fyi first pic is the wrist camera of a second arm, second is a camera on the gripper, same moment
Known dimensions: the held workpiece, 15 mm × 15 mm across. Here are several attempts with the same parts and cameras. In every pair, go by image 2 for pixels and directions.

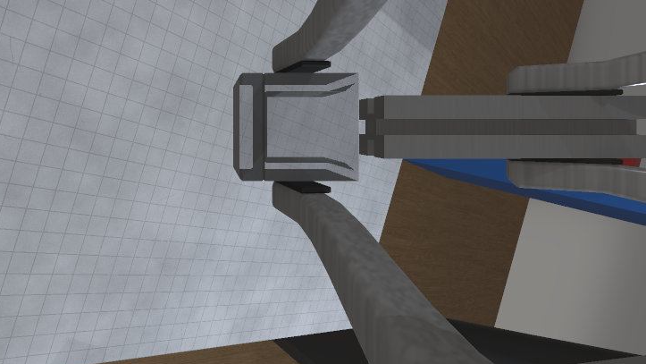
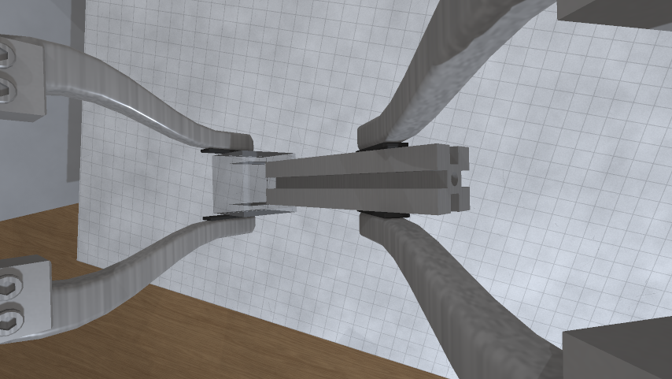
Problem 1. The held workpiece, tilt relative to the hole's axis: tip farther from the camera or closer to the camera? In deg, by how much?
0°
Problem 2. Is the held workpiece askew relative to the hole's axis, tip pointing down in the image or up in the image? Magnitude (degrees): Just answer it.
0°
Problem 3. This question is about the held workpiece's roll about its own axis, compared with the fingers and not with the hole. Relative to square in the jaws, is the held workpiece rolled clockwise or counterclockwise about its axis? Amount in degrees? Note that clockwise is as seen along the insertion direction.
0°
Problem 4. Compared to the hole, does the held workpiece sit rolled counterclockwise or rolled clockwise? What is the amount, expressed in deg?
0°
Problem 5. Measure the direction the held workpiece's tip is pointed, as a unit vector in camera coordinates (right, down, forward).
[-0.68, 0.01, 0.74]
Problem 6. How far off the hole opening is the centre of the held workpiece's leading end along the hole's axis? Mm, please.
7.9 mm

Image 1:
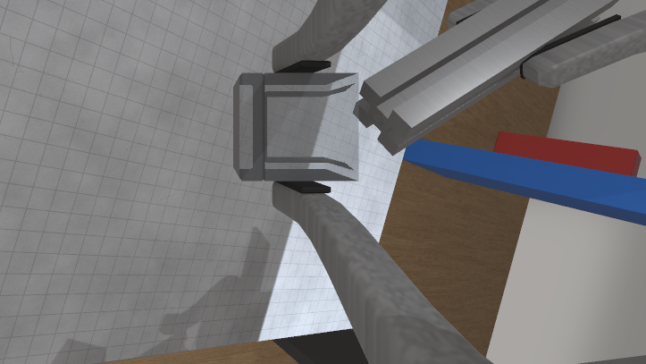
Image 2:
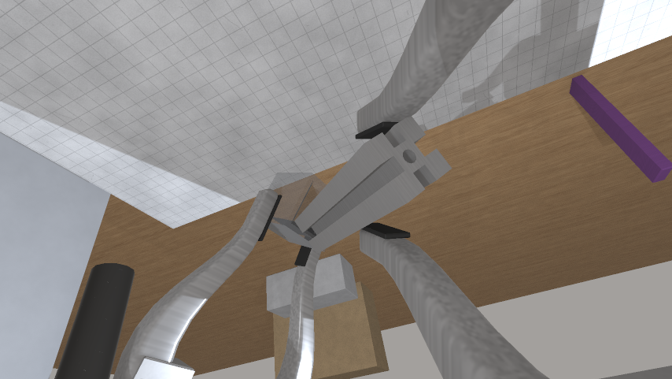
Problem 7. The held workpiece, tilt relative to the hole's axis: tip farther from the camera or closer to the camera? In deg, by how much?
26° farther
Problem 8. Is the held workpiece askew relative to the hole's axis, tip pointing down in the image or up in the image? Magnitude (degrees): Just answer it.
17° down
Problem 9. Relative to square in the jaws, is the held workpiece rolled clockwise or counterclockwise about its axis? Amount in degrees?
29° counterclockwise
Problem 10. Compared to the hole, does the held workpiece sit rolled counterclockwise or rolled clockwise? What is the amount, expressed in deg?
31° clockwise
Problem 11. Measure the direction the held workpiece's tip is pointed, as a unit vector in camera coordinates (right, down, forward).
[-0.30, 0.34, 0.89]
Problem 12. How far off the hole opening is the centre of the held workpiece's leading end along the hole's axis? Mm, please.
7.2 mm

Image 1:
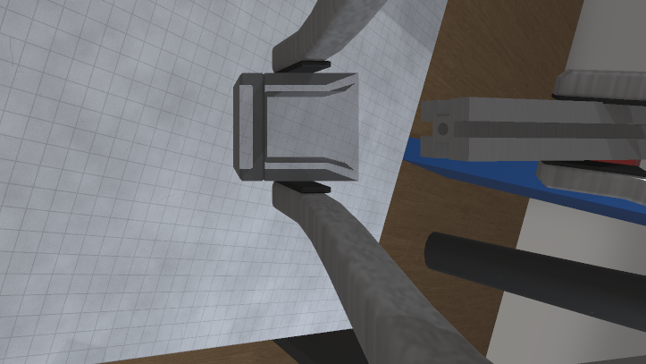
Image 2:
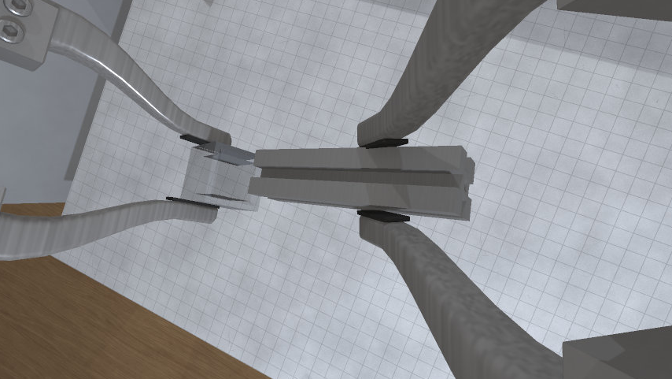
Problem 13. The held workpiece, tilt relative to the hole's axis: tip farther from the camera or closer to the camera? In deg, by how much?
12° closer
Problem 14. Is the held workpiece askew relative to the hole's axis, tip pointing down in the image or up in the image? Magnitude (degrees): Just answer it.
4° up
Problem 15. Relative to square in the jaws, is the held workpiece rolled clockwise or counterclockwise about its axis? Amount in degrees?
13° clockwise
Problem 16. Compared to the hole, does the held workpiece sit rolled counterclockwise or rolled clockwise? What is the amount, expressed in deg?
0°
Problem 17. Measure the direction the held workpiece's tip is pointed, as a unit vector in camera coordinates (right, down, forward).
[-0.81, -0.05, 0.58]
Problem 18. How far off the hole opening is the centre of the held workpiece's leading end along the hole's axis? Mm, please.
25.4 mm
